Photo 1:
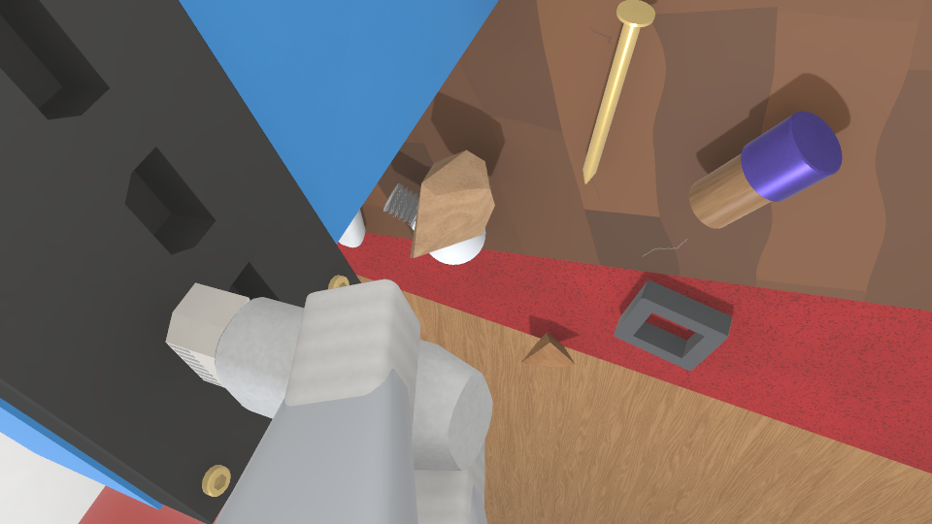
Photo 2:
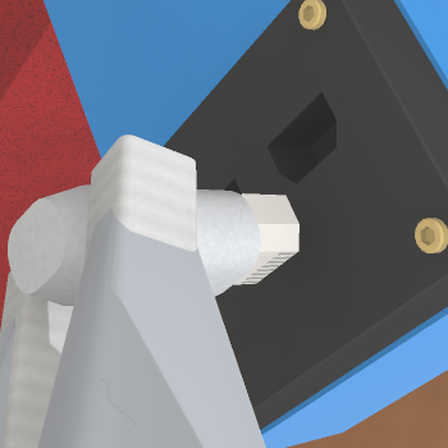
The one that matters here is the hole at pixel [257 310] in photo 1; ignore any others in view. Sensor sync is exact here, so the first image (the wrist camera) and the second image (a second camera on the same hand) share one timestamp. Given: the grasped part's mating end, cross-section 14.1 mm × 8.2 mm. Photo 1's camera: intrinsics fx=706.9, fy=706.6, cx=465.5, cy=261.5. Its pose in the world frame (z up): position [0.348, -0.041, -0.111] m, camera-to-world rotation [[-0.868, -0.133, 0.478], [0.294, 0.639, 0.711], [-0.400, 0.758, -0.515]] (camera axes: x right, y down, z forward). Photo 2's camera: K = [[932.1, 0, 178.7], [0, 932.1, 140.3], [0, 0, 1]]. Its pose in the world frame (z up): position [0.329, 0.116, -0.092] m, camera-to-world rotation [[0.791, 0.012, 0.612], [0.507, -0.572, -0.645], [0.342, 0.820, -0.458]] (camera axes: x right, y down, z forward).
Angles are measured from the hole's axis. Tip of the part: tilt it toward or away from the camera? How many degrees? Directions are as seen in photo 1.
Away, 5°
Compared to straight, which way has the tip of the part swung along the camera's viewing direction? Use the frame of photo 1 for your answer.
Toward the camera
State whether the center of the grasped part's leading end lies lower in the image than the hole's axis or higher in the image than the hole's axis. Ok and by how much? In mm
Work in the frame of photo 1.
Lower, 6 mm
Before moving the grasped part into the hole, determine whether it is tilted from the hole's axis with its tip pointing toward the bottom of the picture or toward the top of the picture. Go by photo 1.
Up
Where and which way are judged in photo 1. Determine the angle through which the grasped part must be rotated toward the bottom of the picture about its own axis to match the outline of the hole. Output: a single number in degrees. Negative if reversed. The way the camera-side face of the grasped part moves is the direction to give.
0
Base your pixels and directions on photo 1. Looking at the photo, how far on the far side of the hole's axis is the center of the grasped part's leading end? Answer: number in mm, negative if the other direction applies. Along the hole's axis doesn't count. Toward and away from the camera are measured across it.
-14
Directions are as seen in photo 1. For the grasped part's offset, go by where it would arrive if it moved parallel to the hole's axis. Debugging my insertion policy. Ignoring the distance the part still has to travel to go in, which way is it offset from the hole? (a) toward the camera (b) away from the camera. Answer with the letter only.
a
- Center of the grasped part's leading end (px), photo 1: [201, 336]
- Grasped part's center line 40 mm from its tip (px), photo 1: [460, 418]
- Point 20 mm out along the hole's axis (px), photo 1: [356, 333]
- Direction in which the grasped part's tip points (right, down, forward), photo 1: [-0.89, -0.19, 0.41]
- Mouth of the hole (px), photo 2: [304, 142]
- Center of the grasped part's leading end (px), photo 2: [267, 243]
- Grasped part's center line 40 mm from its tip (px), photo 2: [44, 246]
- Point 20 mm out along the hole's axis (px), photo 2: [202, 141]
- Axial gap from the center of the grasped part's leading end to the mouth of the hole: 5 mm
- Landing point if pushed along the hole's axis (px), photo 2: [293, 241]
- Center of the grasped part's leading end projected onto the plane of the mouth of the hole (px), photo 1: [175, 329]
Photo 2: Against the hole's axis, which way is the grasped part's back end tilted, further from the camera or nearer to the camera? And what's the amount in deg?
Nearer, 4°
